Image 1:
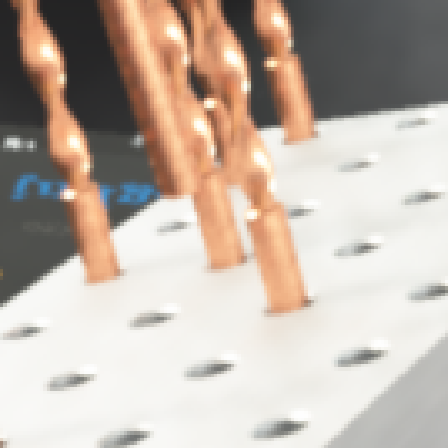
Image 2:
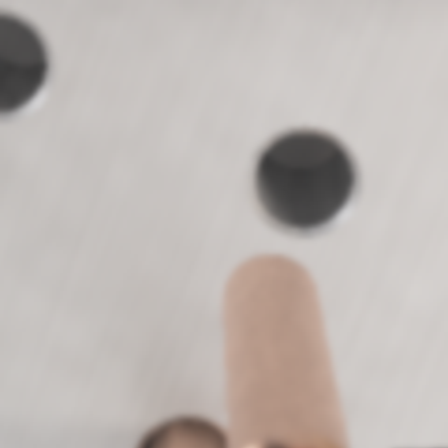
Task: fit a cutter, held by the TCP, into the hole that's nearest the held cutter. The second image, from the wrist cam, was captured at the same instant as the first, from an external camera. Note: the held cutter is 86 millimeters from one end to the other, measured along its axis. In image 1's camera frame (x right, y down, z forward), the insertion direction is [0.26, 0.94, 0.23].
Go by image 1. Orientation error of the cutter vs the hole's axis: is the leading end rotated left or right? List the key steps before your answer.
Leading end at [183, 193]
20 mm back along its center line: [144, 72]
If it were straight, that would be at [149, 70]
The difference has a component of 5.0 px left
At about 6.51 px/mm, that's 5.0 / 6.51 = 0.8 mm
Its back end leans asin(0.8 / 20) = 2° that way, so its leading end points right
So: Right
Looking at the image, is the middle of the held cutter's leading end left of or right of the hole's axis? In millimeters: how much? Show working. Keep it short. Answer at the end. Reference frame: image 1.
Leading end at [183, 193], hole at [211, 367]
Gap along the axis ≈ 28.0 mm
Pushed straight in, it lands at [230, 361]
Its miss has a component of 19.6 px right
Scale that way ≈ 6.34 px/mm
Offset = 19.6 / 6.34 = 3.1 mm
So: Right, 3.1 mm
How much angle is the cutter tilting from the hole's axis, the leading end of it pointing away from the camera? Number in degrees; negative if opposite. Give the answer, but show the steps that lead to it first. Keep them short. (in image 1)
If it were straight, the cutter would be seen about 77° from end-on
It's seen about 76° from end-on
Its back end leans 77 - 76 = 1° towards the camera, so its leading end points away from the camera
So: 1
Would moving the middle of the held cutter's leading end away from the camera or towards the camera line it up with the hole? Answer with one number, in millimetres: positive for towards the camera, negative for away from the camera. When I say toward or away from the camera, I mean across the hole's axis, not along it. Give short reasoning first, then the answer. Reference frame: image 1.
Image 1: leading end at [183, 193], hole at [211, 367]
Image 2: leading end at [270, 297], hole at [304, 182]
Let g be the gap along the axis, d the offset away from image 1's camera, and s the offset to the right in image 1
s ≈ 3.1 mm
In image 1 it looks 27.0 mm out along the axis: 0.96 g + 0.29 d = 27.0
In image 2 it looks 7.9 mm out along the axis: 0.25 g + 0.96 d + 0.14 s = 7.9
Solving: g = 28.0 mm, d = 0.5 mm
So: 0.5
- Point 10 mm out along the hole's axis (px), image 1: [194, 307]
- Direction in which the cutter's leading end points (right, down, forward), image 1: [0.30, 0.92, 0.26]
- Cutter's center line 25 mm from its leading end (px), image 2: [284, 411]
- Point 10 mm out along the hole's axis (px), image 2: [306, 214]
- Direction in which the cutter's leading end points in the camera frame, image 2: [-0.08, -0.20, 0.98]
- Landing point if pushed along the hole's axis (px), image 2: [269, 196]
